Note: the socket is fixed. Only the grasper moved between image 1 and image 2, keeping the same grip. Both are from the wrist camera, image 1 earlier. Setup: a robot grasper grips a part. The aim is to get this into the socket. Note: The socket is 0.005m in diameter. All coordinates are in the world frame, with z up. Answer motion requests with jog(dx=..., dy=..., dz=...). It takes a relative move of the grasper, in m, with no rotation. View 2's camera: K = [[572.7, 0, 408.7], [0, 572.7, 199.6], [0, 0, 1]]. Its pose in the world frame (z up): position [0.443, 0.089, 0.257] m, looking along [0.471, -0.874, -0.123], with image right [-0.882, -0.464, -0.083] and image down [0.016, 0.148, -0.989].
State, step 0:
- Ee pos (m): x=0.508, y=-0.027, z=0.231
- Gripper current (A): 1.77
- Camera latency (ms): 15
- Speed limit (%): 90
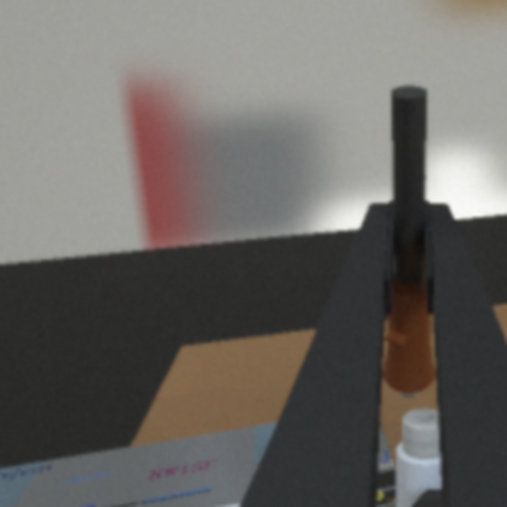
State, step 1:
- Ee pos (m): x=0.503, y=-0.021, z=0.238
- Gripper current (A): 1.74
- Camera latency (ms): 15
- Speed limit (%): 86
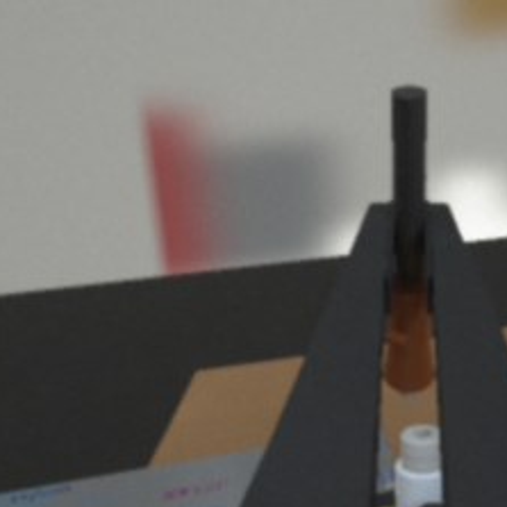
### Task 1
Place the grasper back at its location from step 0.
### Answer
jog(dx=0.005, dy=-0.006, dz=-0.007)

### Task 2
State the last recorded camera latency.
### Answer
15 ms

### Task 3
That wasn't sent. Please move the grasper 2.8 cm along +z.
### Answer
jog(dx=0.000, dy=0.000, dz=0.028)
